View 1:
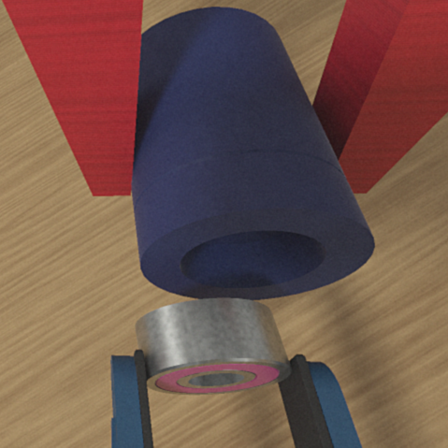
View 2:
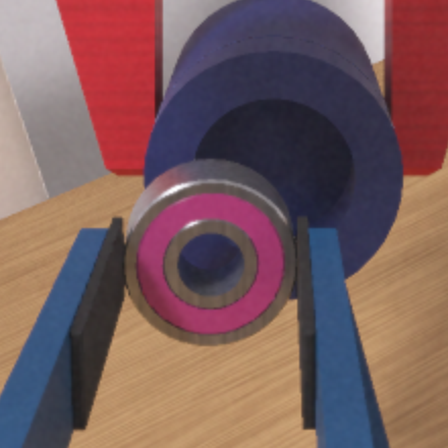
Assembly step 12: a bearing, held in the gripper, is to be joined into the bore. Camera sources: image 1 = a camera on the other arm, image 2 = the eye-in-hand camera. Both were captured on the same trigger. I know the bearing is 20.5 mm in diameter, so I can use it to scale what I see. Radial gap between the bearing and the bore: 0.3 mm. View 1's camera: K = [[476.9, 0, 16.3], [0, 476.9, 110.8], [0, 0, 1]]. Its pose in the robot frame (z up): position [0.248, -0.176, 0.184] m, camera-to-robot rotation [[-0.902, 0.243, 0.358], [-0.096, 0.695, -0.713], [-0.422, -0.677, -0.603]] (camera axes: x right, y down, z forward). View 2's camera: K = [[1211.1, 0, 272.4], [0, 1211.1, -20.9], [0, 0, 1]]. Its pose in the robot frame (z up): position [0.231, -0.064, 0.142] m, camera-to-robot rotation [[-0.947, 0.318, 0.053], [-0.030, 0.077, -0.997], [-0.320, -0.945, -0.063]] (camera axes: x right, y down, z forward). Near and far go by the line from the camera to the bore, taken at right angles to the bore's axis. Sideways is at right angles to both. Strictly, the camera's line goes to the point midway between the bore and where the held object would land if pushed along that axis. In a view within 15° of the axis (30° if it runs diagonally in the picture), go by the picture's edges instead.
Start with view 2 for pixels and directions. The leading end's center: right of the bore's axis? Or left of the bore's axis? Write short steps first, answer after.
Leading end at (210, 239), bore at (273, 178)
Gap along the axis ≈ 7.4 mm
Pushed straight in, it lands at (213, 218)
Its miss has a component of 57.1 px left
Scale that way ≈ 7.79 px/mm
Offset = 57.1 / 7.79 = 7.3 mm
Final answer: Left

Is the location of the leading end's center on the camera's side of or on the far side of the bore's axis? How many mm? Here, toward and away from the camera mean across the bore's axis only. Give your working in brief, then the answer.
View 2: leading end at (210, 239), bore at (273, 178)
View 1: leading end at (201, 322), bore at (249, 262)
Let g be the gap along the axis, d the offset away from view 2's camera, and s the offset to the right in view 2
s ≈ -7.3 mm
In view 2 it looks 7.4 mm out along the axis: 0.32 g + 0.95 d + 0.07 s = 7.4
In view 1 it looks 7.8 mm out along the axis: 0.92 g + 0.36 d + 0.16 s = 7.8
Solving: g = 7.5 mm, d = 5.8 mm
Final answer: 5.8 mm to the far side
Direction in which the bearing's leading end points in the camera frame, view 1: [-0.01, -0.75, 0.66]
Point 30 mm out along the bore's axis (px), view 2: (273, 270)
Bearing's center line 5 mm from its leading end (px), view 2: (210, 255)
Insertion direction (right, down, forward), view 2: [0.00, -0.16, 0.99]
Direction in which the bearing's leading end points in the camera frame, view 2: [-0.06, -0.16, 0.99]
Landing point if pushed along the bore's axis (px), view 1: (192, 275)
